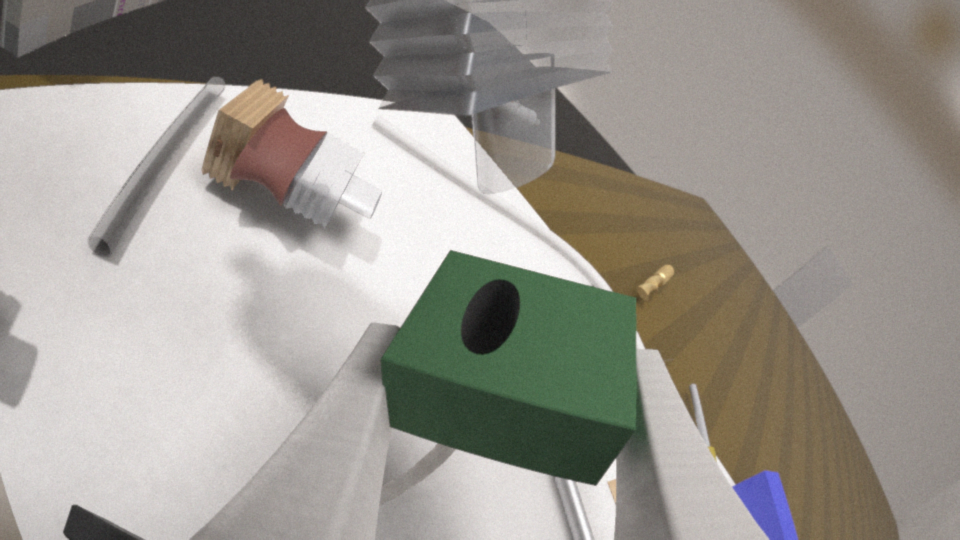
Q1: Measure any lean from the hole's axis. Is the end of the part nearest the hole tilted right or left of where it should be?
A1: right
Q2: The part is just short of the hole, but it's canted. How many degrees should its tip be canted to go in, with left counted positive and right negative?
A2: +10°
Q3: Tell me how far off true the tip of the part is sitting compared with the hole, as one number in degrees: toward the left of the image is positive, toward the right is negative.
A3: -10°
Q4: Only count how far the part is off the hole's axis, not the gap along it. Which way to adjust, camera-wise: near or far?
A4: Near.
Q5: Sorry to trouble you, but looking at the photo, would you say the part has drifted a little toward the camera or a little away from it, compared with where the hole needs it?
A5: away
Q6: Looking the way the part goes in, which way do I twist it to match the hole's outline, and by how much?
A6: Counterclockwise, 21°
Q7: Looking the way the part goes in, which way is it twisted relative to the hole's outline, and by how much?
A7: Clockwise, 21°
